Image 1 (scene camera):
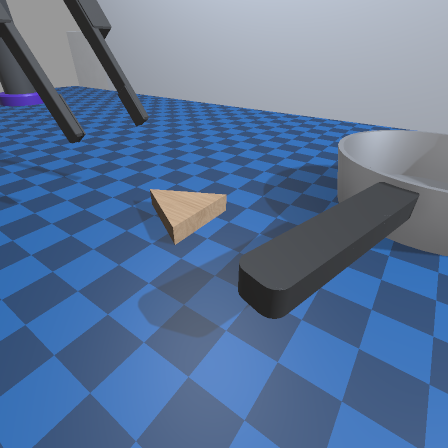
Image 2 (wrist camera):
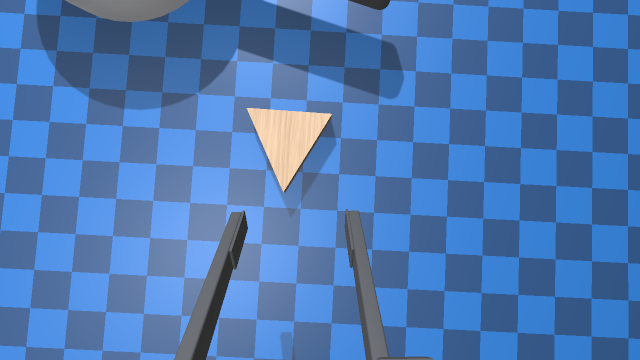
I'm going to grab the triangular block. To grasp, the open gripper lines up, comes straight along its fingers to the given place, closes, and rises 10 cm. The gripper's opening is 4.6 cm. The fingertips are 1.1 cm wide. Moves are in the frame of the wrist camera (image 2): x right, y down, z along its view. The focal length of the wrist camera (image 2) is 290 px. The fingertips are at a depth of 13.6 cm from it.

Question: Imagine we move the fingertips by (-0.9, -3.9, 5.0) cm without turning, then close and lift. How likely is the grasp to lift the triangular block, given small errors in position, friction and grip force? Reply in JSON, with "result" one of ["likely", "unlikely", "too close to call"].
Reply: {"result": "too close to call"}
